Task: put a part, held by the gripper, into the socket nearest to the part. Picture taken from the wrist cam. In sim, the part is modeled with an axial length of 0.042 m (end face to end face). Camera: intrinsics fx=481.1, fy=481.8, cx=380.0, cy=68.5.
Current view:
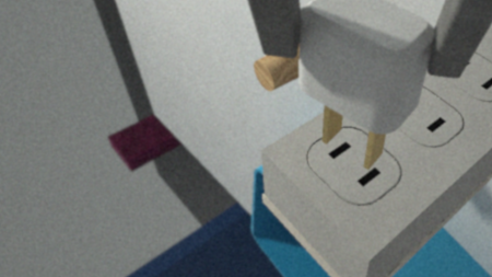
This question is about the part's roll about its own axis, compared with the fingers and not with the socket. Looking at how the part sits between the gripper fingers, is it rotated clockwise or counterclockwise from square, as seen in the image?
Clockwise

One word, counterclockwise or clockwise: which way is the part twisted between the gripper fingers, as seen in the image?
clockwise

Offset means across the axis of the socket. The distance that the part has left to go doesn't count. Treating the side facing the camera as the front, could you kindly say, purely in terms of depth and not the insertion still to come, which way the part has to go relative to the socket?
Toward the back

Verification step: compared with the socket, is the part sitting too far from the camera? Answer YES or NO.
NO

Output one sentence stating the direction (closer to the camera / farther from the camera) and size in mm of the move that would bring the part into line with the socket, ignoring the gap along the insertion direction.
Move it 10.7 mm farther from the camera.

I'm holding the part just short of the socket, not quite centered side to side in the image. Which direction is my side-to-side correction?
Rightward.

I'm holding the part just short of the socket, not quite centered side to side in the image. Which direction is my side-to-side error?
Leftward.

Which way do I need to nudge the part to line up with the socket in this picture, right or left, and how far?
Right, 1.1 mm

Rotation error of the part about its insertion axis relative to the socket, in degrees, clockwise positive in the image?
-12

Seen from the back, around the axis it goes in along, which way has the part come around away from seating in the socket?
Counterclockwise
